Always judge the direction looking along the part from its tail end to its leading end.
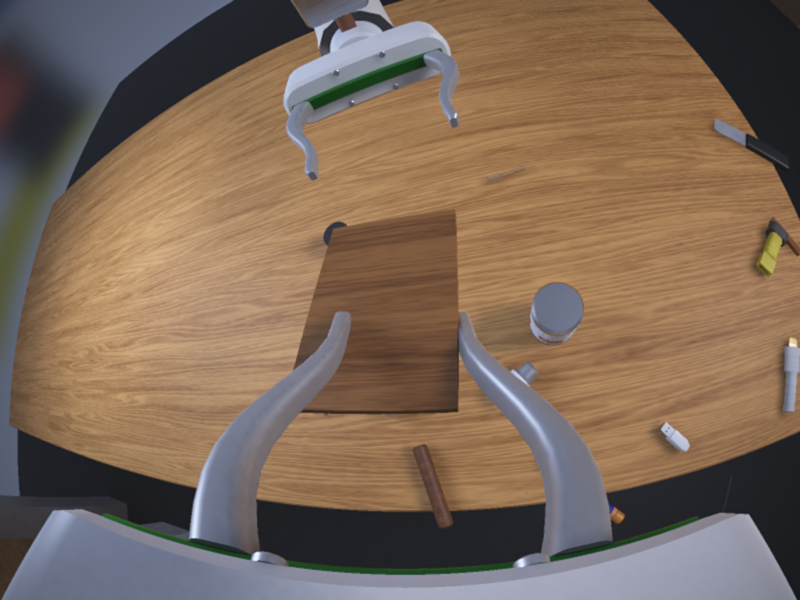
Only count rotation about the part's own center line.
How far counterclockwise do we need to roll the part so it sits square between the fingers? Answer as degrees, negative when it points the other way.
-15
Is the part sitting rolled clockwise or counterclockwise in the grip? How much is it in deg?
15° counterclockwise
